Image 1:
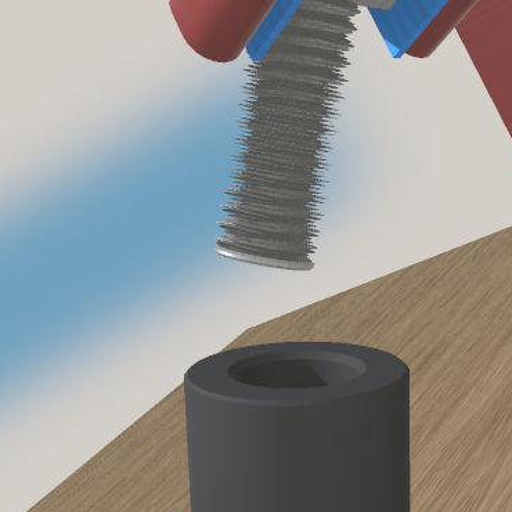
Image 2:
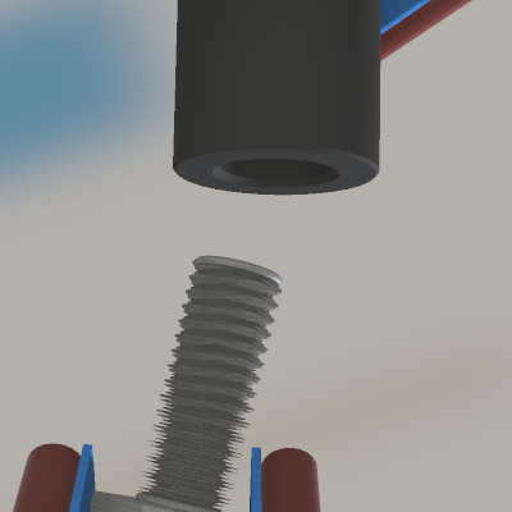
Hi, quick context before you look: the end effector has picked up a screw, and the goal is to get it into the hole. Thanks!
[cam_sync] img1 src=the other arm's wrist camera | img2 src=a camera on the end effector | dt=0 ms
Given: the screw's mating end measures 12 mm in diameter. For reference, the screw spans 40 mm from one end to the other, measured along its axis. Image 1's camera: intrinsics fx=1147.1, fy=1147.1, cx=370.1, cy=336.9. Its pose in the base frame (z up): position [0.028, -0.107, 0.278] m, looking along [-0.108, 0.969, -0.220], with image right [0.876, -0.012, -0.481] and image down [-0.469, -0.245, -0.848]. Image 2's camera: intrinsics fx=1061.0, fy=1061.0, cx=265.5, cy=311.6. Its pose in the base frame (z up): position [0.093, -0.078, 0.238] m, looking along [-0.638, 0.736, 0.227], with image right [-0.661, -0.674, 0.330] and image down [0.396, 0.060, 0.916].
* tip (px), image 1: (263, 261)
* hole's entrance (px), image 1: (297, 368)
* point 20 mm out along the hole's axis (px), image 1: (291, 181)
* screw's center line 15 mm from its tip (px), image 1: (286, 130)
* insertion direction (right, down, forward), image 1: [0.01, 0.97, 0.25]
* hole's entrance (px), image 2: (275, 174)
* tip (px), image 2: (239, 268)
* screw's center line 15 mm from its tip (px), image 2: (211, 384)
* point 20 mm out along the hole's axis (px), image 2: (272, 344)
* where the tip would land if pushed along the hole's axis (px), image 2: (240, 192)
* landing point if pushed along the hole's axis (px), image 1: (266, 343)
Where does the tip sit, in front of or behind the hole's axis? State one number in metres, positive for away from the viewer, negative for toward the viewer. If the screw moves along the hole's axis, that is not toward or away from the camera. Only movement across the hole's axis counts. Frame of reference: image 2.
+0.0110
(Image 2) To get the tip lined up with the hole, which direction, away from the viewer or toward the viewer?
toward
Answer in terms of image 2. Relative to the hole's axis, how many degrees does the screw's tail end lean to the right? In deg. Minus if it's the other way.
-12.0
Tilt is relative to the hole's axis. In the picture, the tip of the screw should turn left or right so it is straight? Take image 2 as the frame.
left
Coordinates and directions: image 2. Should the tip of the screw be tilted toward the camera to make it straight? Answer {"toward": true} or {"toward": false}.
{"toward": true}
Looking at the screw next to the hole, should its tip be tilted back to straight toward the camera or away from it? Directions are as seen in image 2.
Its tip should be tilted back toward the camera.
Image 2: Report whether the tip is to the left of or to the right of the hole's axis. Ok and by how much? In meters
0.0042 m left
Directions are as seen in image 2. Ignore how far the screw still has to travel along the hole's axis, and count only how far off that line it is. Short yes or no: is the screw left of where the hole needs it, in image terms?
Yes
